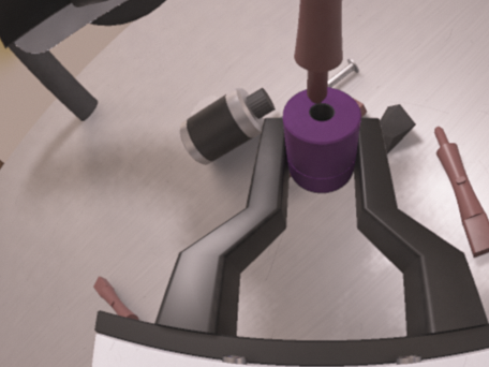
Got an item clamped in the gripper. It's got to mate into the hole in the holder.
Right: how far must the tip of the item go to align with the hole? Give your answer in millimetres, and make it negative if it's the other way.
1
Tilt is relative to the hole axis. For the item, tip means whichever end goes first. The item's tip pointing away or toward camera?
away
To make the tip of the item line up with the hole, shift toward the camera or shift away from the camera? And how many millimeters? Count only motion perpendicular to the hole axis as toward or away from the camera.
toward, 4 mm
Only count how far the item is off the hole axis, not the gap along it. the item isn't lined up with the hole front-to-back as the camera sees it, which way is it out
back, away from the camera
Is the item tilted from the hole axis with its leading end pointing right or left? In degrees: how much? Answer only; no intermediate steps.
left, 2°
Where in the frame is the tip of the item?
(316, 99)
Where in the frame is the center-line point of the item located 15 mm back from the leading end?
(318, 53)
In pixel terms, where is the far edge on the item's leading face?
(316, 94)
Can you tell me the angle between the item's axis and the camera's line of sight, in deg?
44°
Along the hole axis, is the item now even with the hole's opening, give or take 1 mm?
yes
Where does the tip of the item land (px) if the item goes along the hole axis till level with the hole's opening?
(316, 99)
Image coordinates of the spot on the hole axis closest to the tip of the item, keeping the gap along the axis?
(321, 111)
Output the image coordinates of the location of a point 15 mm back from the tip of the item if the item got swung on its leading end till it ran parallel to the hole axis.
(316, 52)
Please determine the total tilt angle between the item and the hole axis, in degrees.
3°
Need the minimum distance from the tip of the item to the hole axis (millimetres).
5 mm
